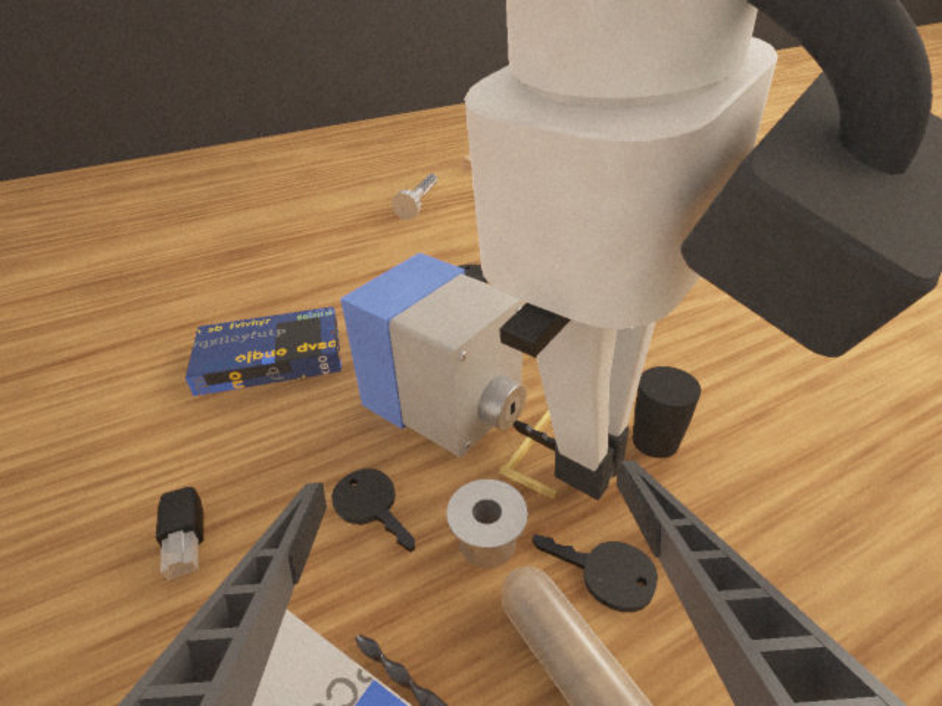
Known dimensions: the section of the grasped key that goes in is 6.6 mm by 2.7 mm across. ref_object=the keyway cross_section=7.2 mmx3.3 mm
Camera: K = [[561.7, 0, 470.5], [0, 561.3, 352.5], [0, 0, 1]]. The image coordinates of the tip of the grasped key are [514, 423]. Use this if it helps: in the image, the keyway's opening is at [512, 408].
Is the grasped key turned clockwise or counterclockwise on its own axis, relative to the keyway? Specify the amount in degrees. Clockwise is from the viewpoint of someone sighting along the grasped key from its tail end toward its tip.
Hard to tell from this view: somewhere between 15.0° clockwise and 33.0° counterclockwise. A closer look or another angle would help.

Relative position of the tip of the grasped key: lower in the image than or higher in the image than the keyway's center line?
lower

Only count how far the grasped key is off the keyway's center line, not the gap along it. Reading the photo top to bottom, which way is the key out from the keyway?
Toward the bottom

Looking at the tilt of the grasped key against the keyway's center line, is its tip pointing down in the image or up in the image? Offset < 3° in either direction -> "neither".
neither

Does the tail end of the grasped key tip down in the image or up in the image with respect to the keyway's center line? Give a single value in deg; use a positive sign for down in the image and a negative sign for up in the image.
0.0
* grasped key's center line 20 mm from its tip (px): [551, 442]
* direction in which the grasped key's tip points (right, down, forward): [-0.78, -0.37, 0.50]
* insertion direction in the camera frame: [-0.78, -0.37, 0.50]
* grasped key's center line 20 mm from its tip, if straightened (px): [551, 442]
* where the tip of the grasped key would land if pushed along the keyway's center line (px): [507, 419]
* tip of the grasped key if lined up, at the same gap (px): [519, 411]
